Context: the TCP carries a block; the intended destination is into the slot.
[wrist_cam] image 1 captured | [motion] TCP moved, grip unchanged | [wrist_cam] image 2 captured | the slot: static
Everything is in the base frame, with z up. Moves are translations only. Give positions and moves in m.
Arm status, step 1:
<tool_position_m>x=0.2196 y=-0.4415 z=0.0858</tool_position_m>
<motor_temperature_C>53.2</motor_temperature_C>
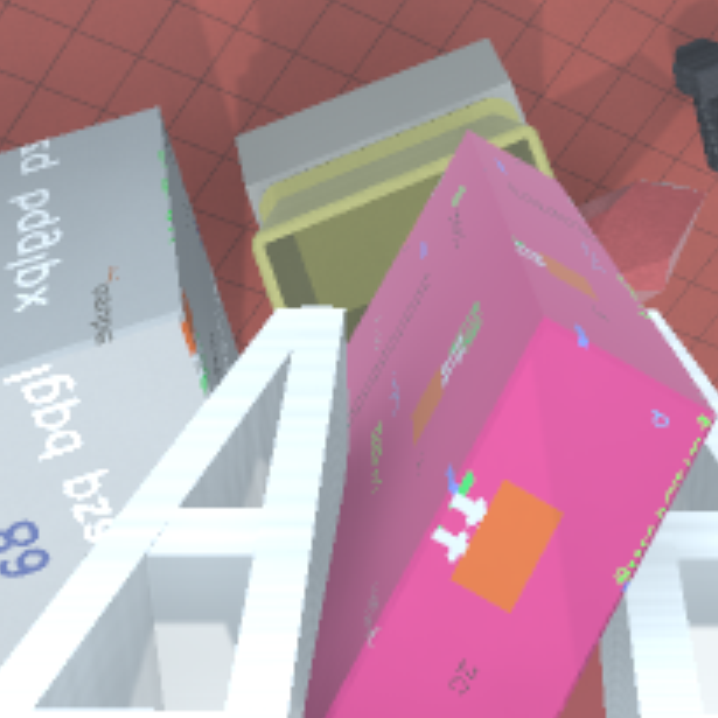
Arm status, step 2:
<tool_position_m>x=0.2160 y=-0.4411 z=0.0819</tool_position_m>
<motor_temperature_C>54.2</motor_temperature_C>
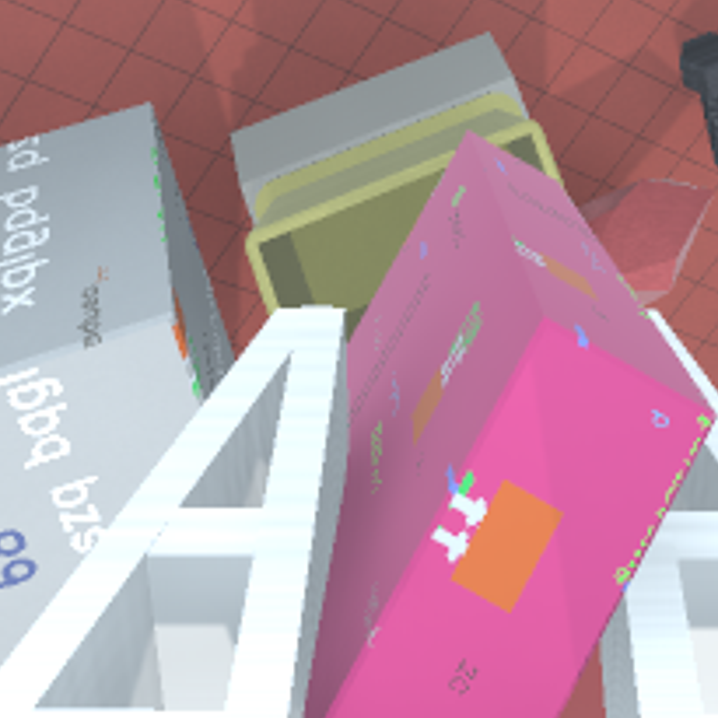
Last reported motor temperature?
54.2 C
